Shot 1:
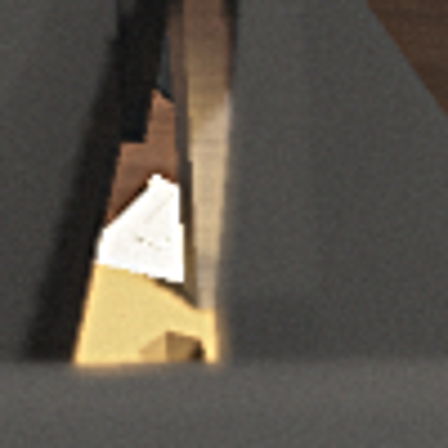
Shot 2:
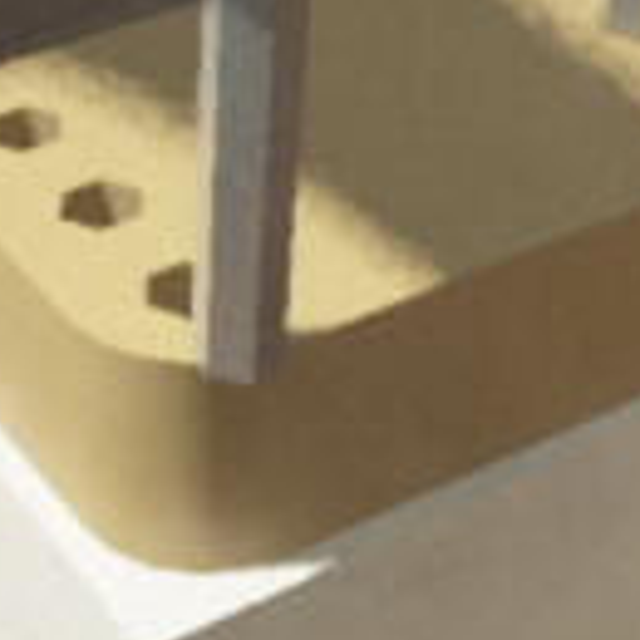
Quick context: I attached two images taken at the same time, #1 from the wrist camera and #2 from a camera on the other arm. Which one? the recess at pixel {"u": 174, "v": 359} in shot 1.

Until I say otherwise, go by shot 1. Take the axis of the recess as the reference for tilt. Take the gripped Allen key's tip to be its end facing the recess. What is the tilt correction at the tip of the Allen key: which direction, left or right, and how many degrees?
Left, 3°

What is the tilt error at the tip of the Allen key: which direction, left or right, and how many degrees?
Right, 3°

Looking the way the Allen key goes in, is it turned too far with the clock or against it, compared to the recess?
Against it

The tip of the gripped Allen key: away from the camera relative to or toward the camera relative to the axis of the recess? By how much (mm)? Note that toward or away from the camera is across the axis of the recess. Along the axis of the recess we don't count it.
away, 9.1 mm

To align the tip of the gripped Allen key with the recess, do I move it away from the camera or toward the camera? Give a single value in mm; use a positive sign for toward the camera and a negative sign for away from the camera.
9.1

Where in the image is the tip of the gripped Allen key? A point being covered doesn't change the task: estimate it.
(217, 289)

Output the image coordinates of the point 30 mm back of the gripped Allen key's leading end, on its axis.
(208, 78)

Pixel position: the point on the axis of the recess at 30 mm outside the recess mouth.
(176, 146)

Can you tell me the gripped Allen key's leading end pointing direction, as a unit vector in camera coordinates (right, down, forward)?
[0.00, 0.84, 0.54]

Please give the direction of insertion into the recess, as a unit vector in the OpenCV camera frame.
[-0.05, 0.83, 0.55]

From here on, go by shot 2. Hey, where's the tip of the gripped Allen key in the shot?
(238, 360)

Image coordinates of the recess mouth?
(187, 289)

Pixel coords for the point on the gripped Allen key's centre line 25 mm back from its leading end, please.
(252, 71)

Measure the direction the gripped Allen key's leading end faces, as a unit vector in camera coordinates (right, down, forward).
[-0.08, 0.69, 0.72]

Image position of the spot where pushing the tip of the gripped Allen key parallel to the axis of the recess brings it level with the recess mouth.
(238, 363)

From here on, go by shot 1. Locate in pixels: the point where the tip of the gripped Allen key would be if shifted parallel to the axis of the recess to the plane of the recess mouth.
(217, 291)
